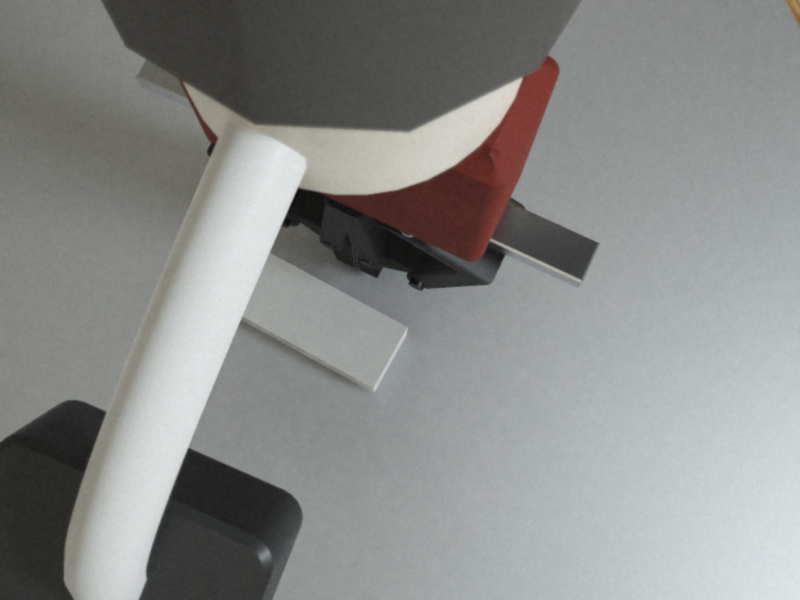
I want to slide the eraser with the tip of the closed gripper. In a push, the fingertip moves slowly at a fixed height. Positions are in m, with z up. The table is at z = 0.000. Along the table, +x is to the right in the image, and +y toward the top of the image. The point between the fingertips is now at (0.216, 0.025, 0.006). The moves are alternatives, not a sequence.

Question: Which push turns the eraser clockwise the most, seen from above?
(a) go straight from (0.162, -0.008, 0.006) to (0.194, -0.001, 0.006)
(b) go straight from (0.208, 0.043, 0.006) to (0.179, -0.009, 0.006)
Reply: (a)

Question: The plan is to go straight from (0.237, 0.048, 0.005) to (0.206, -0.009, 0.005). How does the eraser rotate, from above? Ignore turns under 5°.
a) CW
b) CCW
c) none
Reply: a

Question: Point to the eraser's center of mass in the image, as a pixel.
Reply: (315, 319)
